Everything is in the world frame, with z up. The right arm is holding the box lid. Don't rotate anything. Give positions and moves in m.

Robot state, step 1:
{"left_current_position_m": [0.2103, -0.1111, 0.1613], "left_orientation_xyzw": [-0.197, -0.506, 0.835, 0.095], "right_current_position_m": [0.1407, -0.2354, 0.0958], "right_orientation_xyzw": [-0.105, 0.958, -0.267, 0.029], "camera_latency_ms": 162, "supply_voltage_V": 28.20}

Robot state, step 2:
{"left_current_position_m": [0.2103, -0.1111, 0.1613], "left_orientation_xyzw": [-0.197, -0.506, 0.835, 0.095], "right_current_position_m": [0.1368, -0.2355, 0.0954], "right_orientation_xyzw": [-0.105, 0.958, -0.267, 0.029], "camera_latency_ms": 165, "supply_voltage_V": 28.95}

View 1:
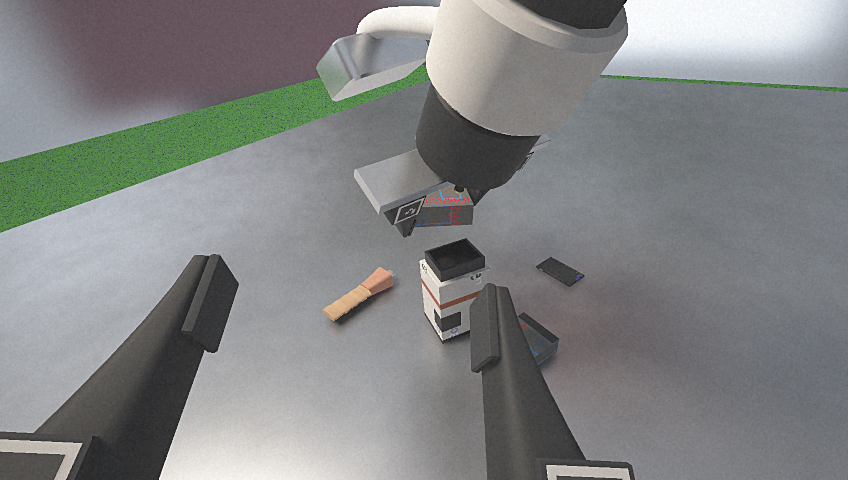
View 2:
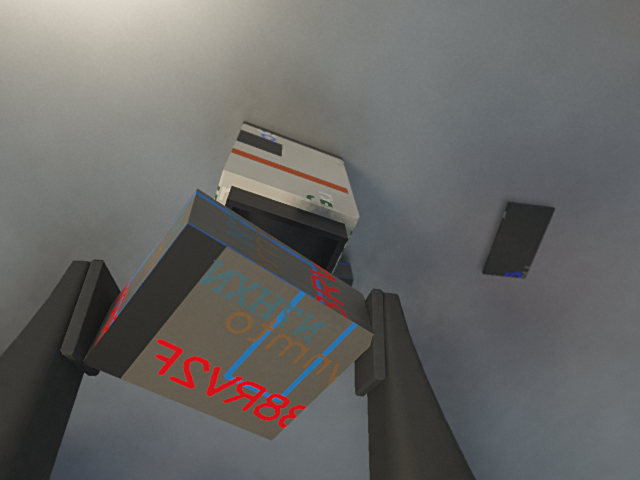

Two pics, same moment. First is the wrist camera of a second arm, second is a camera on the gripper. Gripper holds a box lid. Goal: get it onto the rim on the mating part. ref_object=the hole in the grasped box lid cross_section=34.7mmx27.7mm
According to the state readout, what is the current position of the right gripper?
[0.1368, -0.2355, 0.0954]
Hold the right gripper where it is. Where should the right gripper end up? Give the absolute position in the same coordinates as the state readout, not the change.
[0.1368, -0.2355, 0.0954]
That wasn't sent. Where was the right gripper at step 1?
[0.1407, -0.2354, 0.0958]
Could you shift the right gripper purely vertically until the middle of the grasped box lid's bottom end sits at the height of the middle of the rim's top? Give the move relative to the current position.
[0.0000, 0.0000, -0.0307]
